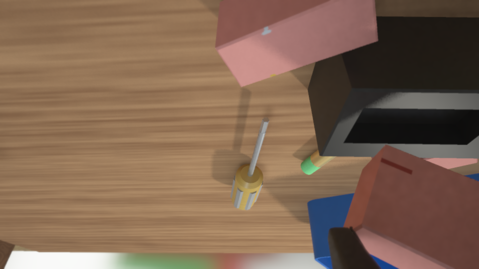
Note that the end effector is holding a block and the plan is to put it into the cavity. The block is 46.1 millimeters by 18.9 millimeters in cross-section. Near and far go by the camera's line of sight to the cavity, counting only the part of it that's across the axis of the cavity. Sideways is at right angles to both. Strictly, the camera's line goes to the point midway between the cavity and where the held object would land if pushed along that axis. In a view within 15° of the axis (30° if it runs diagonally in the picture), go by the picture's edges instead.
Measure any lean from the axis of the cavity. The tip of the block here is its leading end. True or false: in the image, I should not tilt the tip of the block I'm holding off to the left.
False
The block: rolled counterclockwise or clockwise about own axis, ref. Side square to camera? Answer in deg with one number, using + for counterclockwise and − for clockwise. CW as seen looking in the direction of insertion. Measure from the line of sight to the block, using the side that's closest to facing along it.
-27
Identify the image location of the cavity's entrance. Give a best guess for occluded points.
x=419, y=128
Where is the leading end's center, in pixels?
x=446, y=186
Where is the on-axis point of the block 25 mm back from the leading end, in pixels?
x=434, y=263
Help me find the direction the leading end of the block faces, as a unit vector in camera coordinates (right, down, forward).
[0.47, -0.76, 0.44]
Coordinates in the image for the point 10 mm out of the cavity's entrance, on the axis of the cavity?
x=430, y=151
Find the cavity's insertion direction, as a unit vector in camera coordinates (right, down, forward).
[0.01, -0.82, 0.57]
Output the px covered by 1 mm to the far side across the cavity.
1.4
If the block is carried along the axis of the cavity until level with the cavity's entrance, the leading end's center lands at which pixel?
x=420, y=130
